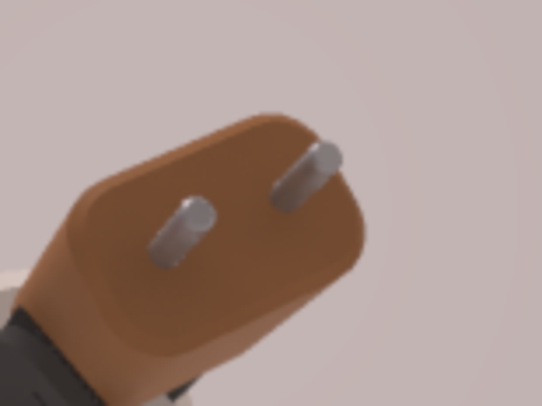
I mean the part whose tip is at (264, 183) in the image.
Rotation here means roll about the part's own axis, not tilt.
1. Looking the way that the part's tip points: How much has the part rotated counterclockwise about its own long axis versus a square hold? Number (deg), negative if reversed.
14
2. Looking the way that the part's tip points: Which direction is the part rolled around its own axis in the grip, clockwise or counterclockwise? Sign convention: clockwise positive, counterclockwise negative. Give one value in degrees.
-14
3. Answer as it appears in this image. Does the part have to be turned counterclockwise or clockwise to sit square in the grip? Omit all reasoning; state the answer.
Counterclockwise
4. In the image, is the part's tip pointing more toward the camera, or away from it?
Toward
